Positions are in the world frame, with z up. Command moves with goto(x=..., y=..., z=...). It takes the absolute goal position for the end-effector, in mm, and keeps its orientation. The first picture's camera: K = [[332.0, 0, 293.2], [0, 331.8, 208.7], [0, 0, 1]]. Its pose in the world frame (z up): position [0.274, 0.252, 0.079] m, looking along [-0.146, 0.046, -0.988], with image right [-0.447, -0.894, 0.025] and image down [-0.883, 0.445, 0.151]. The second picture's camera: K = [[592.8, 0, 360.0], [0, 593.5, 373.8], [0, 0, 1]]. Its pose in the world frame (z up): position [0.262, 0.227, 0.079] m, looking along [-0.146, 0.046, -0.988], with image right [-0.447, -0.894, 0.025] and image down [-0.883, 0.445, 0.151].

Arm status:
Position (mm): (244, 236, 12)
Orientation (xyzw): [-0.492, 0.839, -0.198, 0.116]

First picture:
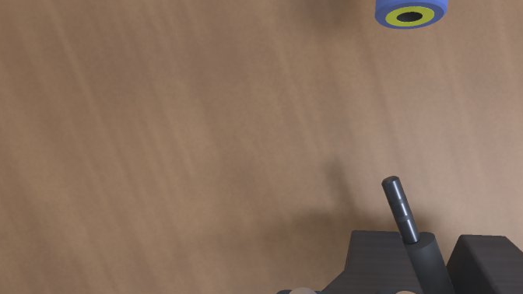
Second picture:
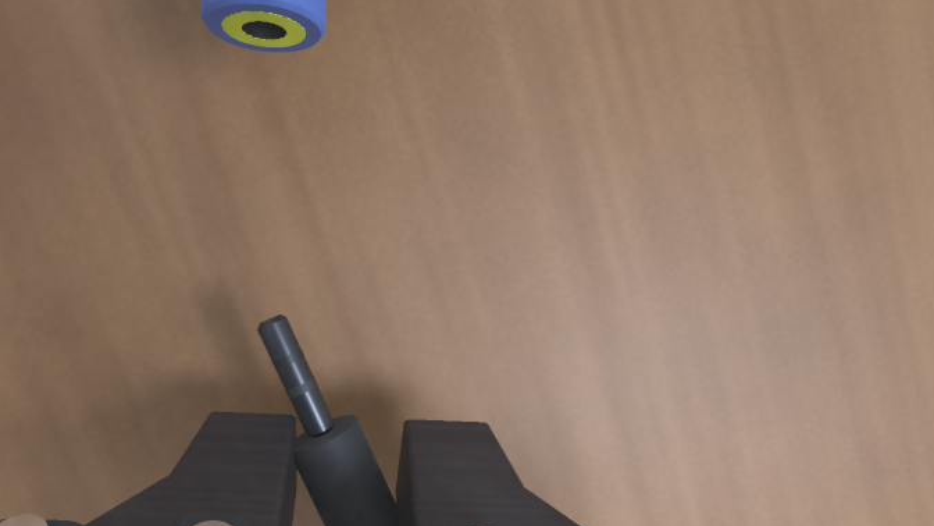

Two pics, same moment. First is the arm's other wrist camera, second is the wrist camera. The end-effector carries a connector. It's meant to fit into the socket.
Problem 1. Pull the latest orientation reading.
[-0.492, 0.839, -0.198, 0.116]

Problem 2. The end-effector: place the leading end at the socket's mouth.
goto(x=268, y=223, z=17)
